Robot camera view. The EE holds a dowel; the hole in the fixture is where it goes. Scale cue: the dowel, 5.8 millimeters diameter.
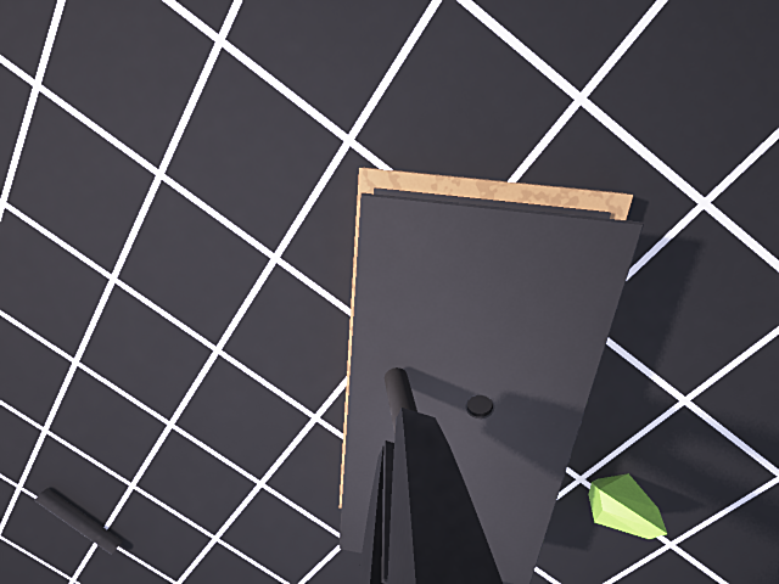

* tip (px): (395, 377)
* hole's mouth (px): (480, 407)
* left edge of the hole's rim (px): (467, 406)
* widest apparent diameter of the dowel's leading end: 23 px
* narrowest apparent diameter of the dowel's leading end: 19 px
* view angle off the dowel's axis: 38°
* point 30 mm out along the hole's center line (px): (494, 508)
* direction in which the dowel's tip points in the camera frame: [-0.13, -0.41, 0.90]
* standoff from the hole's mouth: 2.4 mm
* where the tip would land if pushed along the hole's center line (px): (397, 372)

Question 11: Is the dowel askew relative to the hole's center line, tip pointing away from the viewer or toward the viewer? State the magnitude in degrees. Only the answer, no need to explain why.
6° toward

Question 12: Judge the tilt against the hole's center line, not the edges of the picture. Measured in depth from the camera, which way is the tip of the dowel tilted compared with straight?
Toward the camera

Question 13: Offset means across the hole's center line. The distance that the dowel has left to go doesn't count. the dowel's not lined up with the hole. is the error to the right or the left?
to the left

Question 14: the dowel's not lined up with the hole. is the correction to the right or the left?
to the right

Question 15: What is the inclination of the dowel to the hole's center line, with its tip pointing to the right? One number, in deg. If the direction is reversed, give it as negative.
-15

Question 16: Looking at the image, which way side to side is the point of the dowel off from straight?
Left

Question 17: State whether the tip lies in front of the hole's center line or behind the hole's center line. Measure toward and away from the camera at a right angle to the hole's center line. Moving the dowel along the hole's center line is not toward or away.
in front

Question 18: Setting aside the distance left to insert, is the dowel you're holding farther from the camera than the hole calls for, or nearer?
Nearer
